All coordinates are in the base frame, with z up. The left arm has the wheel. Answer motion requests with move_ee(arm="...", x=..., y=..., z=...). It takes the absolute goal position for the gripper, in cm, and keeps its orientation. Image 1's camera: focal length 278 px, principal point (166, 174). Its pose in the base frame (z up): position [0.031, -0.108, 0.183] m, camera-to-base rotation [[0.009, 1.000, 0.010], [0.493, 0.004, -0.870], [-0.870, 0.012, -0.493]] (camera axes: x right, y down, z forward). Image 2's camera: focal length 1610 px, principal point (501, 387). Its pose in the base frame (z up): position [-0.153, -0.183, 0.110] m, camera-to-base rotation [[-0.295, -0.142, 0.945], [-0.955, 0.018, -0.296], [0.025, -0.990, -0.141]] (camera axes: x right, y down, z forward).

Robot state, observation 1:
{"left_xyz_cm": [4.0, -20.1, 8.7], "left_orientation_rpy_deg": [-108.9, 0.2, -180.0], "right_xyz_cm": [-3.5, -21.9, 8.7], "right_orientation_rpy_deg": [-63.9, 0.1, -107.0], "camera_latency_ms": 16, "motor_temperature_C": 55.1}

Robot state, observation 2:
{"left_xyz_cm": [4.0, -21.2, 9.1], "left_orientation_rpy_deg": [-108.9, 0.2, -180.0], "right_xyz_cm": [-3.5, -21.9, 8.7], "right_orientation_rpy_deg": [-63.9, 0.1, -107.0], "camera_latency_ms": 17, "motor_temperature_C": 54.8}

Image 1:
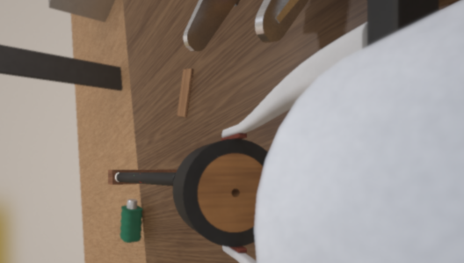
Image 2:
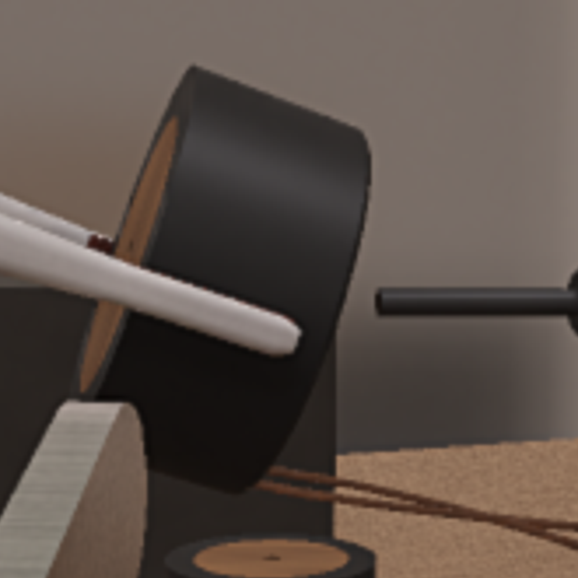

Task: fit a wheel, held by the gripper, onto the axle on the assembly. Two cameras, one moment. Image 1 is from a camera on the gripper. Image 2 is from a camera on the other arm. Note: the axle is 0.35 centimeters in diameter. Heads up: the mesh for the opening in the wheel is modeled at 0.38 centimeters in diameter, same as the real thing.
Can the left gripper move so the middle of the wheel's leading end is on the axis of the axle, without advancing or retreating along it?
move_ee(arm="left", x=3.6, y=-21.2, z=9.3)
